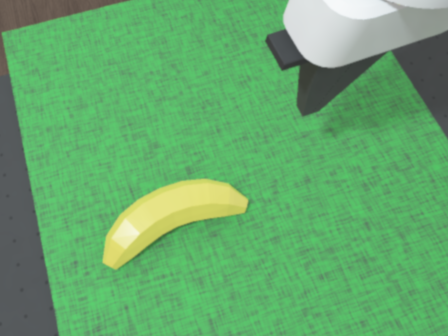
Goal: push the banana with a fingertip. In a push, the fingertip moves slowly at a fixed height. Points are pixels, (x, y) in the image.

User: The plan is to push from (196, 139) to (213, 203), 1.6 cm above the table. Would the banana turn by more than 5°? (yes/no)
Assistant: yes

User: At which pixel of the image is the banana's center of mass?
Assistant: (170, 213)

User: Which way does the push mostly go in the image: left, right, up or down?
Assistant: down
